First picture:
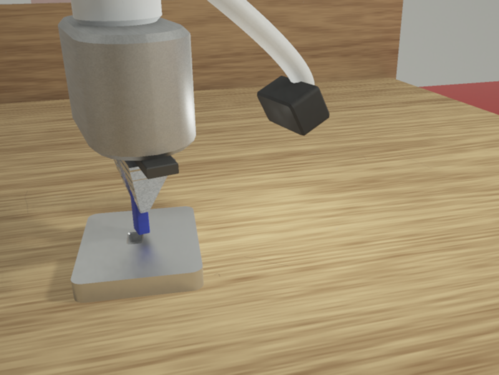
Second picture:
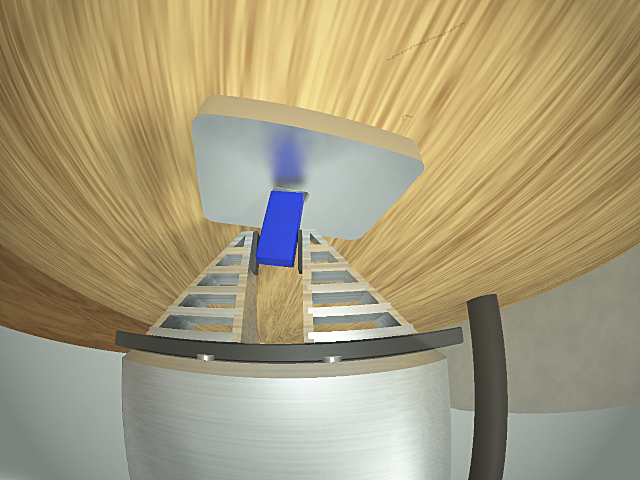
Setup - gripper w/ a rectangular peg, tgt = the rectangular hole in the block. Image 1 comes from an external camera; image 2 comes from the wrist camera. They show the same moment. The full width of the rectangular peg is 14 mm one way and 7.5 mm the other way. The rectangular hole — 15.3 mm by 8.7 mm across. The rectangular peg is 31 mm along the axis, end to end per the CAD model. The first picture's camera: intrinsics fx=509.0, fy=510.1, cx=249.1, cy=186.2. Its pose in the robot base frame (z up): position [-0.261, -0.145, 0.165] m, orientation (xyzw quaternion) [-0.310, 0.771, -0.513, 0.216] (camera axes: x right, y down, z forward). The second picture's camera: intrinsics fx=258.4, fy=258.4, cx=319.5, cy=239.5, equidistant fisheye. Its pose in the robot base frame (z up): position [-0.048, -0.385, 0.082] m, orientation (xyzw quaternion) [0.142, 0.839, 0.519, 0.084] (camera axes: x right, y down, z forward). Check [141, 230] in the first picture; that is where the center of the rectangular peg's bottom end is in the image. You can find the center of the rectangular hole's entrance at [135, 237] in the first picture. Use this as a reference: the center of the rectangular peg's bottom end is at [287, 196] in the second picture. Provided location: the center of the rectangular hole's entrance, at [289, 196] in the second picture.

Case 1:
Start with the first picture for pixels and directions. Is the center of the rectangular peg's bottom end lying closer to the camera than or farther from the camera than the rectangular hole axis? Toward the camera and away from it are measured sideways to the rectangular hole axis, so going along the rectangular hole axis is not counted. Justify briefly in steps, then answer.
The first picture: leading end at [141, 230], rectangular hole at [135, 237]
The second picture: leading end at [287, 196], rectangular hole at [289, 196]
Let g be the gap along the axis, d the offset away from the first picture's camera, and s the offset to the right in the first picture
s ≈ 4.7 mm
In the first picture it looks 3.9 mm out along the axis: 0.89 g + 0.46 d = 3.9
In the second picture it looks -1.0 mm across the axis (right is positive): -1.0 d + 0.08 s = -1.0
Solving: g = 3.7 mm, d = 1.4 mm
Final answer: Farther

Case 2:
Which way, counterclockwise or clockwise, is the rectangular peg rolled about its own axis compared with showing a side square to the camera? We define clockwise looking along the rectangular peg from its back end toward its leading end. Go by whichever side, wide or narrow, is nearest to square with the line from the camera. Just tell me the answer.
Counterclockwise

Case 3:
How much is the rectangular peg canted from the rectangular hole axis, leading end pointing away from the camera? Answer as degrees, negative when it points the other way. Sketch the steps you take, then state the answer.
If it were straight, the rectangular peg would be seen about 64° from end-on
It's seen about 70° from end-on
Its back end leans 70 - 64 = 6° farther from the camera, so its leading end points closer to the camera
Final answer: -6

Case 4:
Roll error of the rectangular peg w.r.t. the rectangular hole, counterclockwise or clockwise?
Counterclockwise
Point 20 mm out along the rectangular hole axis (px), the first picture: [131, 209]
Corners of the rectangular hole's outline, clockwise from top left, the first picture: [128, 232], [142, 231], [141, 242], [127, 244]
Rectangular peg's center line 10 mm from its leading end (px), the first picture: [140, 215]
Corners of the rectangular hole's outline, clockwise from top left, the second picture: [274, 187], [308, 193], [303, 204], [272, 199]
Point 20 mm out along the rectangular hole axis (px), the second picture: [287, 235]
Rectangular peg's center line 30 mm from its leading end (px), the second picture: [275, 260]
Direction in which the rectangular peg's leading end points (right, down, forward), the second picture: [0.09, -0.88, 0.47]
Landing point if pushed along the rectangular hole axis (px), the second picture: [288, 189]
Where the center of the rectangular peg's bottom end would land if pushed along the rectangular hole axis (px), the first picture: [142, 235]

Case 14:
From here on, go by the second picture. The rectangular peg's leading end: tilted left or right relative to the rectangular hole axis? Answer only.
Right
